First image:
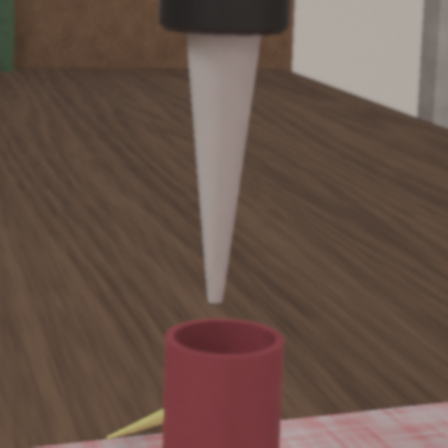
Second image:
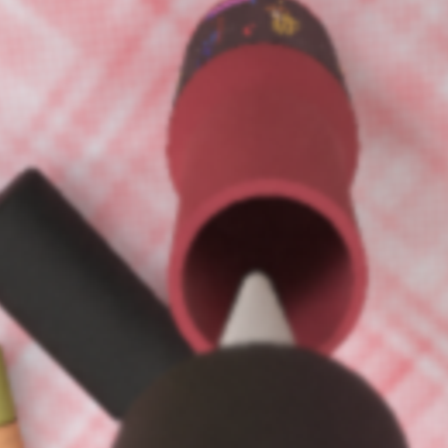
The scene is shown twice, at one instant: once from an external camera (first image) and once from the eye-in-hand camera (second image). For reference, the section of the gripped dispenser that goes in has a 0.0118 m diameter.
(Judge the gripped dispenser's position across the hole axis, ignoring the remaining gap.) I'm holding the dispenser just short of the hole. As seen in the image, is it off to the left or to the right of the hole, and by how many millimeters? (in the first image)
To the left, 1.8 mm

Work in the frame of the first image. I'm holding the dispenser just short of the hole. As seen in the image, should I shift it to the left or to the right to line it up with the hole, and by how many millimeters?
To the right, 1.8 mm

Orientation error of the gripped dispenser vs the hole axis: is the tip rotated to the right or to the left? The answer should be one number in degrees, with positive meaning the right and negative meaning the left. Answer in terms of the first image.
0

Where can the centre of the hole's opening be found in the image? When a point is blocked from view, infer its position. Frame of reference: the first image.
(224, 337)

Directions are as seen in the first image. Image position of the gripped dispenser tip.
(215, 301)

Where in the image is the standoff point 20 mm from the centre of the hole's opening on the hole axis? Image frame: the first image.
(228, 218)

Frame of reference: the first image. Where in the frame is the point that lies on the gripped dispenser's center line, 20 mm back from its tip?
(219, 180)

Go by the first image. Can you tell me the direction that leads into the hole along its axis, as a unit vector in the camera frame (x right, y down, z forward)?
[-0.03, 0.99, 0.15]

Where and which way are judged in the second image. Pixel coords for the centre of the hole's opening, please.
(267, 282)

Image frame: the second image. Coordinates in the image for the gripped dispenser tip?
(256, 287)

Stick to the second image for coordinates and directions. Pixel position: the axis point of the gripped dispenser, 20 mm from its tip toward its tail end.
(257, 360)

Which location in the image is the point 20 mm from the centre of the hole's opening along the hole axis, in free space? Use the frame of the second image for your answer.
(270, 352)

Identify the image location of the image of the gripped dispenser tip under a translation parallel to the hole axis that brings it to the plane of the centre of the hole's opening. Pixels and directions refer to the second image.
(256, 267)

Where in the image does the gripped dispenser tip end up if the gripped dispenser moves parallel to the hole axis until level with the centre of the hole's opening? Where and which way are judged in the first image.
(213, 337)

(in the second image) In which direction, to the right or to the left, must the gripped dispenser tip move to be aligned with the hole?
right

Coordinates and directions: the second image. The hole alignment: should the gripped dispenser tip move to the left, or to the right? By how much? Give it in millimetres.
1.0 mm right
